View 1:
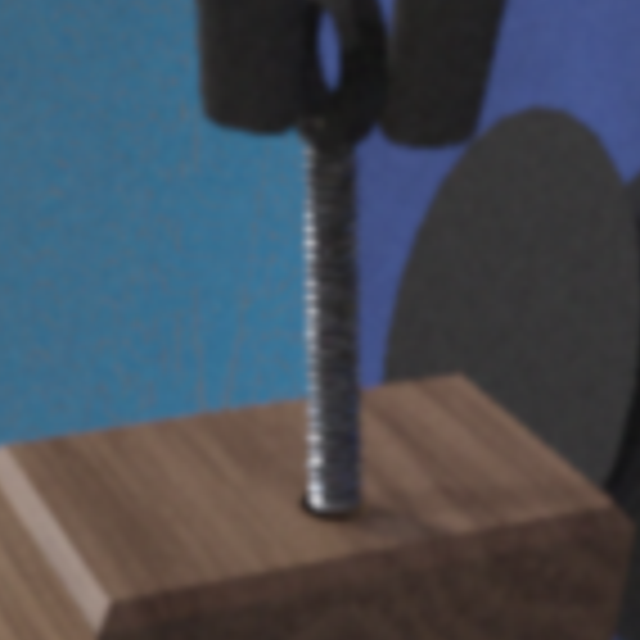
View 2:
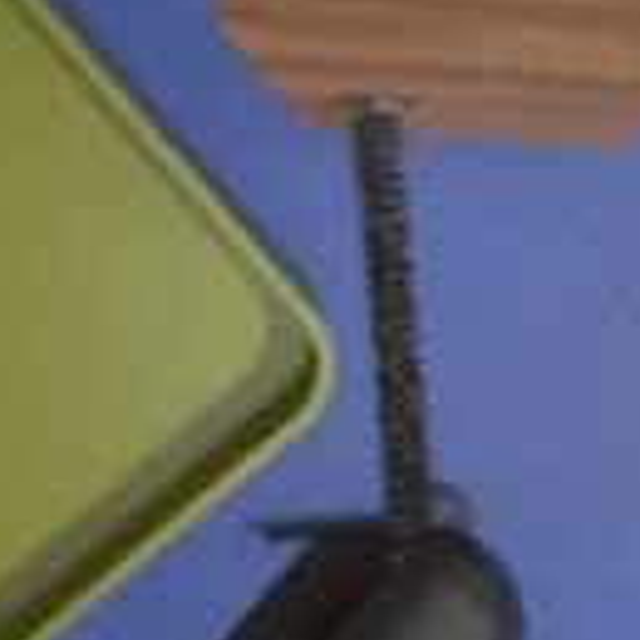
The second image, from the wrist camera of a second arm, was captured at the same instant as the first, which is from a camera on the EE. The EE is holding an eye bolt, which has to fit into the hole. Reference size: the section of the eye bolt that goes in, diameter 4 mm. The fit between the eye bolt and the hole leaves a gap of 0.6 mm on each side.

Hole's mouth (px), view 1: (334, 505)
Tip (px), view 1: (336, 502)
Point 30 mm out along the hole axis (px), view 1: (371, 111)
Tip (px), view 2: (376, 106)
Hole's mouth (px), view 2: (381, 100)
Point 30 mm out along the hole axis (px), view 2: (348, 575)
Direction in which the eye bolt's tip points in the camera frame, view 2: [-0.08, -1.00, -0.01]
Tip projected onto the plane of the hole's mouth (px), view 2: (376, 100)
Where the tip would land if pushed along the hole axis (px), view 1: (336, 507)

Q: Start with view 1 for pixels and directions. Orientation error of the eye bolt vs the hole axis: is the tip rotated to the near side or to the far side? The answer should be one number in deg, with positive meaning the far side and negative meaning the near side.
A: -7

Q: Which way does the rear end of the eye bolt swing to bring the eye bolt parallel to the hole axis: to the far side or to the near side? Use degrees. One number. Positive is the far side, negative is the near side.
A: -7

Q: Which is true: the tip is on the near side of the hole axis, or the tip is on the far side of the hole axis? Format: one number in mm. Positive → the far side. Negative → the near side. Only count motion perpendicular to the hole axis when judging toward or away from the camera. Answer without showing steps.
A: 0

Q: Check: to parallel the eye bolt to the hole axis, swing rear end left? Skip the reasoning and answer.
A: No

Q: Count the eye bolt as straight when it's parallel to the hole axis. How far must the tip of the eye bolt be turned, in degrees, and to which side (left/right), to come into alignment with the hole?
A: 6 degrees, left

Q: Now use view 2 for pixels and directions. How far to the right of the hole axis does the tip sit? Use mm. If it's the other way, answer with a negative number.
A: 0
